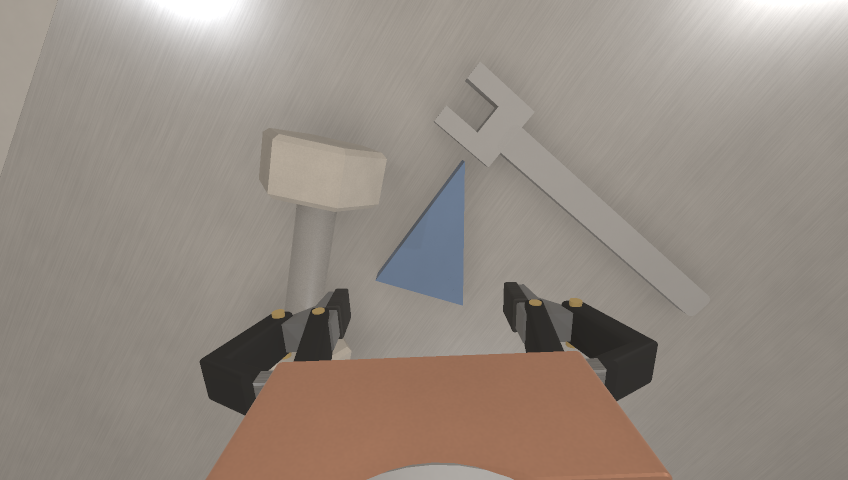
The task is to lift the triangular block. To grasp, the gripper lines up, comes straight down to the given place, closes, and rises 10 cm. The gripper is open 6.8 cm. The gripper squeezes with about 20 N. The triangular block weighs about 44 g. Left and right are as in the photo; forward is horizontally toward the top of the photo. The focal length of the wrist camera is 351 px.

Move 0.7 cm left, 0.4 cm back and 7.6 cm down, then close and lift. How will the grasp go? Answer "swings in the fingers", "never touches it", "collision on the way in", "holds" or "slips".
never touches it

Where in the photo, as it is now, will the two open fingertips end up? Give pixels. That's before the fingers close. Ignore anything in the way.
(361, 255) and (465, 251)
